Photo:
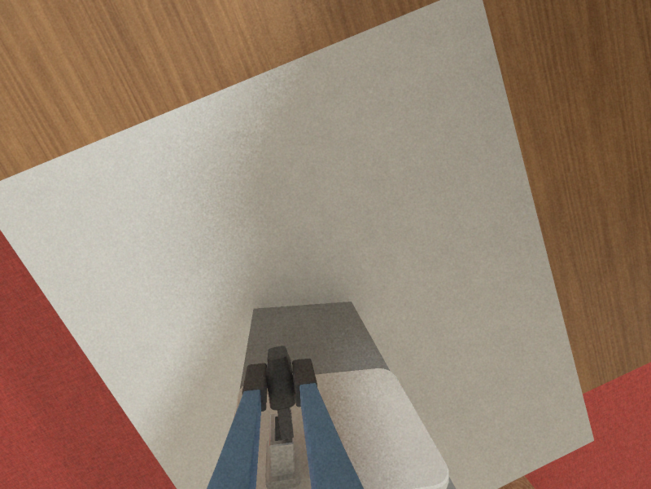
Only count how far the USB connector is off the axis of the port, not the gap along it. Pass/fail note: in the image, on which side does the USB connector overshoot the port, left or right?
Right
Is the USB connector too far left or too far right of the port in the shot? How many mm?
Right, 2 mm
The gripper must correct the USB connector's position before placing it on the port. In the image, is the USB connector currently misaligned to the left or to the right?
To the right
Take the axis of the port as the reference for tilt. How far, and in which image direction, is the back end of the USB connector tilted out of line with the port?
5° to the left
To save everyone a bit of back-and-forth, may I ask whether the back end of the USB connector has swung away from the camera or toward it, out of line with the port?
Away
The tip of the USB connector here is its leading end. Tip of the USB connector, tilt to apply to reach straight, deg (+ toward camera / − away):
-9°
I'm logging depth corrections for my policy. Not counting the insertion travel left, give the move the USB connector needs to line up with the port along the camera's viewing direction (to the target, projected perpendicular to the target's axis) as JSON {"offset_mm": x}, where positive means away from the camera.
{"offset_mm": 3}
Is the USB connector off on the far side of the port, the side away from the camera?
No
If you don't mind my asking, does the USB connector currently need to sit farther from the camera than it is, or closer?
farther
